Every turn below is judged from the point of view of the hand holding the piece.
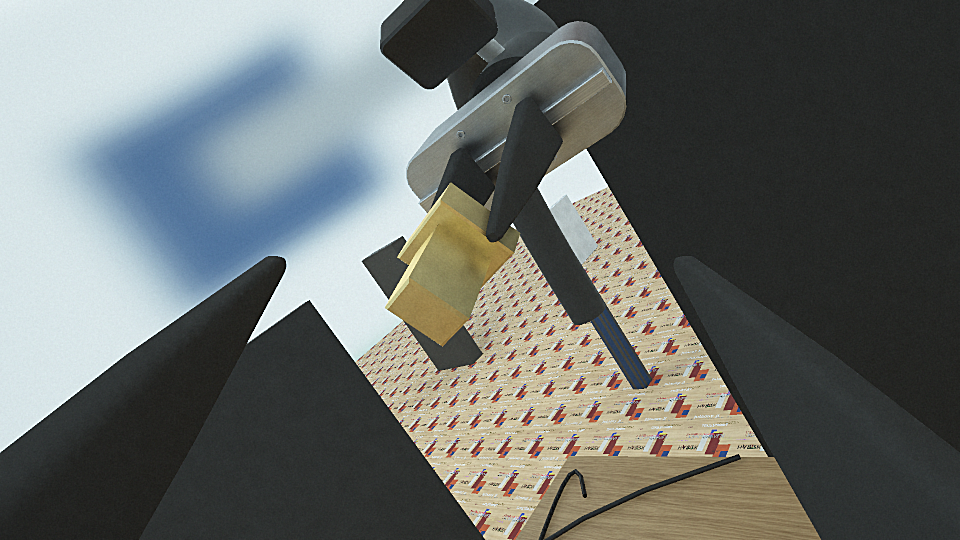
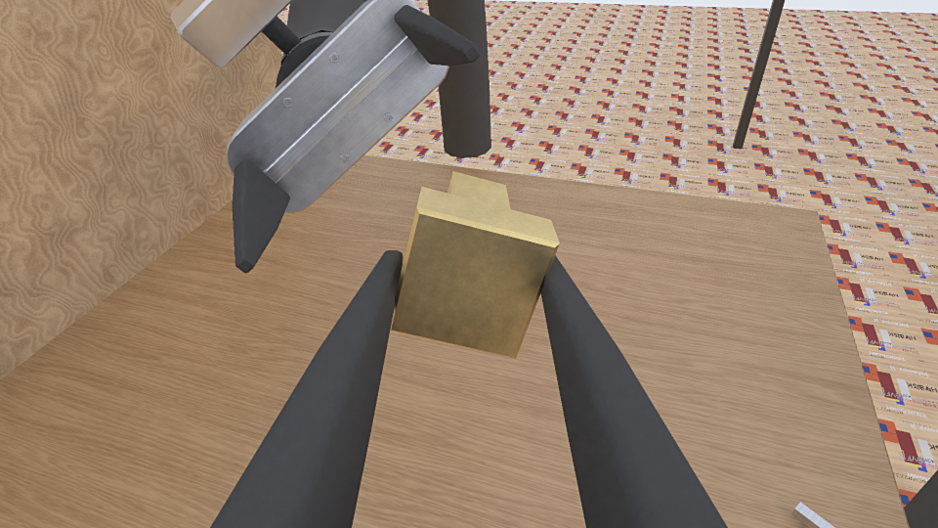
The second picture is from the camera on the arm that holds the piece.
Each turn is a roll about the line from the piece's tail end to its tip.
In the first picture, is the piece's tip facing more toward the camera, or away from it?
Toward

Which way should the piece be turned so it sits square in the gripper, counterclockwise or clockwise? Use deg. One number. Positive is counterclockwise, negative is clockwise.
15

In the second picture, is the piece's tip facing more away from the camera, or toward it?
Away
